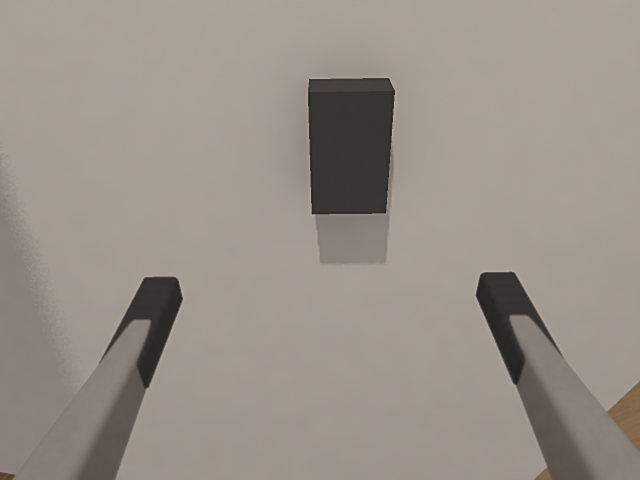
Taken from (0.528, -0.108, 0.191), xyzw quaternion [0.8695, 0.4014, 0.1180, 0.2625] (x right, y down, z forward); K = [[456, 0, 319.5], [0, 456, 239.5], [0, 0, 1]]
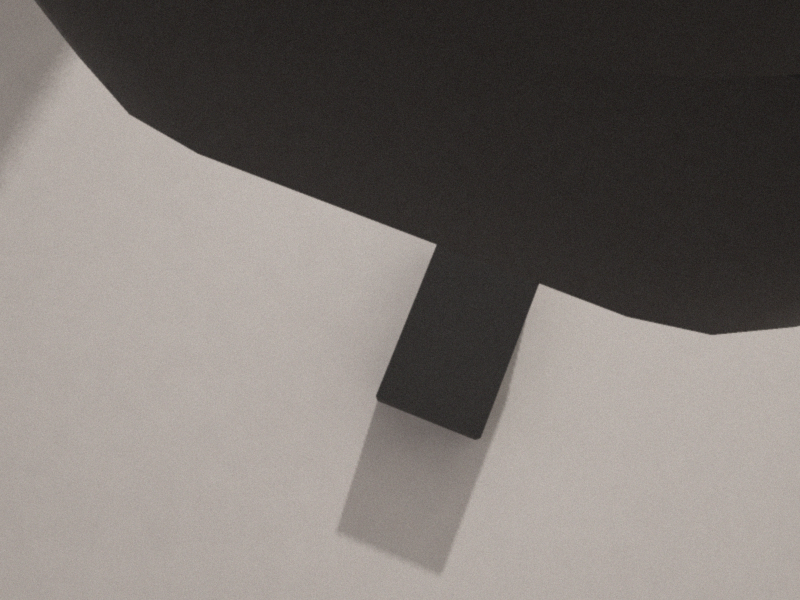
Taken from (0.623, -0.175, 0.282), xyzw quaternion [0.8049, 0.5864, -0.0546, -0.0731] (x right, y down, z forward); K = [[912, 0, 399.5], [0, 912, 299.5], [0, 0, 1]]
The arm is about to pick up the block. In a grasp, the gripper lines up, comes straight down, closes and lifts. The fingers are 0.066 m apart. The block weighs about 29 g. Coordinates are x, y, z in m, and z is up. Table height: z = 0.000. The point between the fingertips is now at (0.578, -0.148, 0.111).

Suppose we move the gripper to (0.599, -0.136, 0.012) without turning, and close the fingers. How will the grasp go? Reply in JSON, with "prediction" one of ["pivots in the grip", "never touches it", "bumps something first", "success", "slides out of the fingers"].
{"prediction": "success"}

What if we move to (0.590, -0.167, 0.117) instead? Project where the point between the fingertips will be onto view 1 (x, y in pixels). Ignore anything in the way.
(299, 368)

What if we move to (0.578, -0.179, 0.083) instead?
(248, 277)

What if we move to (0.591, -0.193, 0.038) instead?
(260, 245)

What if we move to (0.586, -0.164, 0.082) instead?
(304, 263)

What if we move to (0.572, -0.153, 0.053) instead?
(302, 167)

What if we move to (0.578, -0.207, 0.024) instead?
(222, 225)

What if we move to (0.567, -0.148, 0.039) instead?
(304, 133)

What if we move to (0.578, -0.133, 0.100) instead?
(380, 221)
